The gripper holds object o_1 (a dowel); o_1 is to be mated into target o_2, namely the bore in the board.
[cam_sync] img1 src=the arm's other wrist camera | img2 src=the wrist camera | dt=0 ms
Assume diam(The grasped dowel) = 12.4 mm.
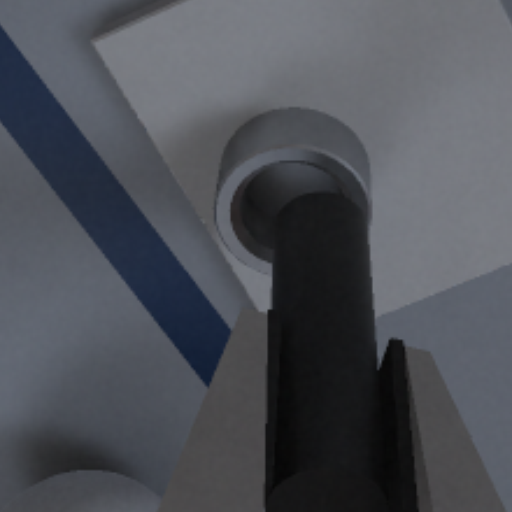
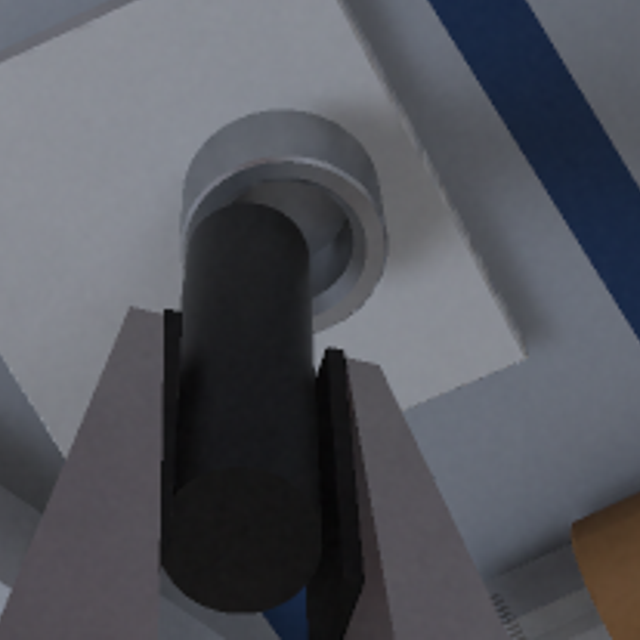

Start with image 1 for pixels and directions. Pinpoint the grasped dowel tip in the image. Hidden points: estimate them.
(320, 229)

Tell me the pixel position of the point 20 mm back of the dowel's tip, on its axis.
(323, 347)

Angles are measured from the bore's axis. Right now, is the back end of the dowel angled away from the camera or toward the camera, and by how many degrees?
Away from the camera, 5.2 degrees

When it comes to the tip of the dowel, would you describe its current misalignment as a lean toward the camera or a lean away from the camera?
Toward

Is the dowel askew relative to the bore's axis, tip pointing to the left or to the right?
Left

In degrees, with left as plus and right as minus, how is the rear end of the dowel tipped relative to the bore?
-1.7°

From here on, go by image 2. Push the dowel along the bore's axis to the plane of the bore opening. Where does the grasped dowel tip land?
(247, 245)

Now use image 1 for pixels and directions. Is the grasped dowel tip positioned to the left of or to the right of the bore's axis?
Right

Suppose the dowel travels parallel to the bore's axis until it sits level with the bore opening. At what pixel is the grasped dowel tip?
(321, 218)

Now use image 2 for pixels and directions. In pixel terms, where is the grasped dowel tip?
(247, 260)

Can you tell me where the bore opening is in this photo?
(284, 250)

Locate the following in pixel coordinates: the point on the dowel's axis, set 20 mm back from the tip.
(244, 376)

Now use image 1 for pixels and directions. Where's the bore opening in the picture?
(292, 214)

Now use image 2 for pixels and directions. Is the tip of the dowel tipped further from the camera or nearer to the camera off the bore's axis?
Further

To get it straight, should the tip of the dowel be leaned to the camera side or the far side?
Lean it 5.3° to the camera side.

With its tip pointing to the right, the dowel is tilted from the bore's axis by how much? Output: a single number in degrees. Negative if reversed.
1.3

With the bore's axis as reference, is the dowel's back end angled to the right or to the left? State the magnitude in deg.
1.3° left

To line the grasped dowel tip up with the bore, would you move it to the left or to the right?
Right

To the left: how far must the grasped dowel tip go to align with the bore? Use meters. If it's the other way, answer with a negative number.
-0.0037
